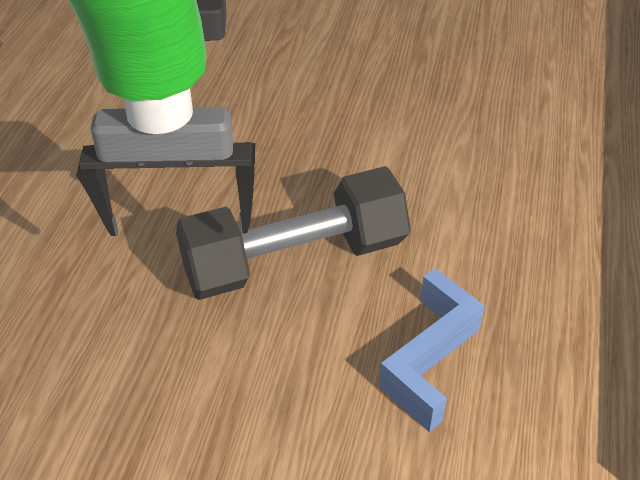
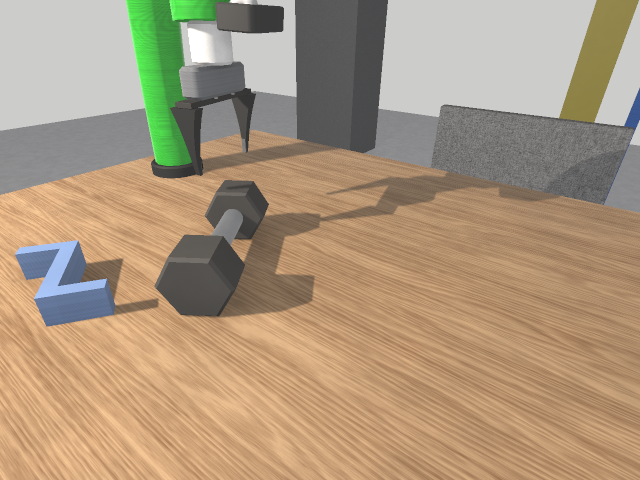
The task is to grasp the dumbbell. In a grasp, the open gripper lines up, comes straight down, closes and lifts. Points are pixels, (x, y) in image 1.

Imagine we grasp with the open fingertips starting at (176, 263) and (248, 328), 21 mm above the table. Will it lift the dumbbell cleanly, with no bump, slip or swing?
No.
